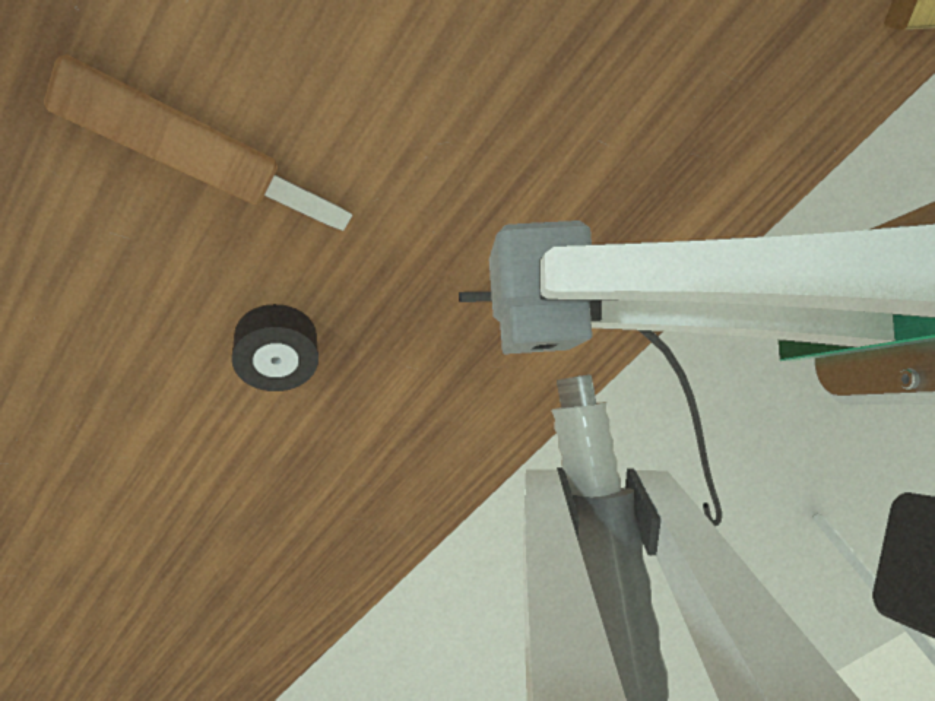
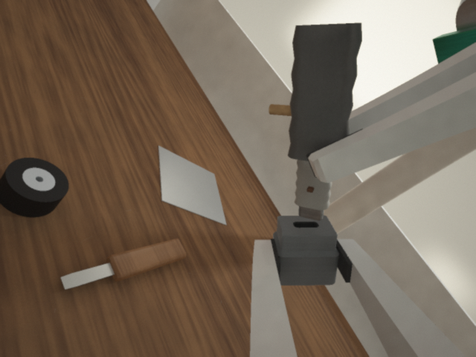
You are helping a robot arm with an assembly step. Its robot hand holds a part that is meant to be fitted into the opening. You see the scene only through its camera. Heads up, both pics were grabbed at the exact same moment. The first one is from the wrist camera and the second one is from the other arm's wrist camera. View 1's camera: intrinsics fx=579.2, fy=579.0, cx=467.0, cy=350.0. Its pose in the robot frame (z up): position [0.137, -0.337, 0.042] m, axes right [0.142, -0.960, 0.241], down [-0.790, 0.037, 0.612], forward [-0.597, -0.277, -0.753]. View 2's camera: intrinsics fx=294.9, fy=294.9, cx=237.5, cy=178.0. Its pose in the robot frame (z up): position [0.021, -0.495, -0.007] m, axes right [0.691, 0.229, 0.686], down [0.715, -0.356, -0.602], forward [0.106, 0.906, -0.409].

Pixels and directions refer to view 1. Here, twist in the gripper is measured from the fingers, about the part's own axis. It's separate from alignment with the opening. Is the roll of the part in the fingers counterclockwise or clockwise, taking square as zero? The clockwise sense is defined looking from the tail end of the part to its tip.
clockwise
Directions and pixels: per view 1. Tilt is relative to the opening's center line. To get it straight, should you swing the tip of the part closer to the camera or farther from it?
farther
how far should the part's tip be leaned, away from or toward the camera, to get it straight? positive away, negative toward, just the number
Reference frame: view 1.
+3°
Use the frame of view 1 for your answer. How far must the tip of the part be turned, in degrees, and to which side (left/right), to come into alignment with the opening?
5 degrees, right
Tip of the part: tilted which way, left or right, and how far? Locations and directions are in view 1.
5° to the left
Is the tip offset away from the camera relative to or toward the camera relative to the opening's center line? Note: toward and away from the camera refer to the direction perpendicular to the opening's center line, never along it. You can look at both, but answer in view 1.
away
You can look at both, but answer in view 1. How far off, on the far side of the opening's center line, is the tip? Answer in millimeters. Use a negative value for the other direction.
+1
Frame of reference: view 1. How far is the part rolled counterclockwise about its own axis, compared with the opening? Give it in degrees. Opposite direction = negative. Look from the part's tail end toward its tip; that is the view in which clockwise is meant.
-25
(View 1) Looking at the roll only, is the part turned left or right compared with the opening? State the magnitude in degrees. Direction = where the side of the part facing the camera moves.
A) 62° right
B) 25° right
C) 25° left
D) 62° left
B
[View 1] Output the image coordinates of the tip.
(573, 377)
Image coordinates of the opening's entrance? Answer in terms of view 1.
(544, 346)
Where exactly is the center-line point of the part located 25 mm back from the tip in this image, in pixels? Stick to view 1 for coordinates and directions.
(594, 494)
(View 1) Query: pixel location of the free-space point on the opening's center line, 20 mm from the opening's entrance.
(552, 441)
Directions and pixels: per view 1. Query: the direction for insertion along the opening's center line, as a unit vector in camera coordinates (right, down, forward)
[-0.07, -0.99, 0.10]
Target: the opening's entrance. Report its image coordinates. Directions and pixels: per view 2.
(305, 224)
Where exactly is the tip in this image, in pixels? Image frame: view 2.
(310, 216)
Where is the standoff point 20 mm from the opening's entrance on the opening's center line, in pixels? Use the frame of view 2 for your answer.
(309, 178)
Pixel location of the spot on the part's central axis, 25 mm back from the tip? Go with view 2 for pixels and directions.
(316, 155)
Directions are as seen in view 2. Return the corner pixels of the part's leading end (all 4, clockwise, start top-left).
(300, 211), (323, 216), (321, 221), (298, 216)
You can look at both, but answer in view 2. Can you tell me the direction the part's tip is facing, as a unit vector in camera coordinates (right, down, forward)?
[0.04, 0.89, 0.45]
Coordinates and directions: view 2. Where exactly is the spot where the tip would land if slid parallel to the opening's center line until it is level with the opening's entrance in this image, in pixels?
(309, 232)
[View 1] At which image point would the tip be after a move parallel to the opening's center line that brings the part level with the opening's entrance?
(570, 345)
